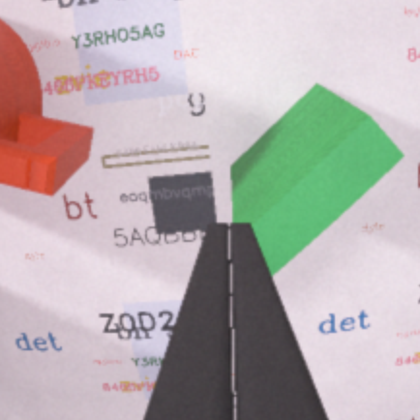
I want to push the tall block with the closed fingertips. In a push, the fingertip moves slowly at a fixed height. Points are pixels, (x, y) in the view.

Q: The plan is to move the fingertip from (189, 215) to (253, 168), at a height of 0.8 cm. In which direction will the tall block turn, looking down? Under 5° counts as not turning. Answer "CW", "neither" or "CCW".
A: neither
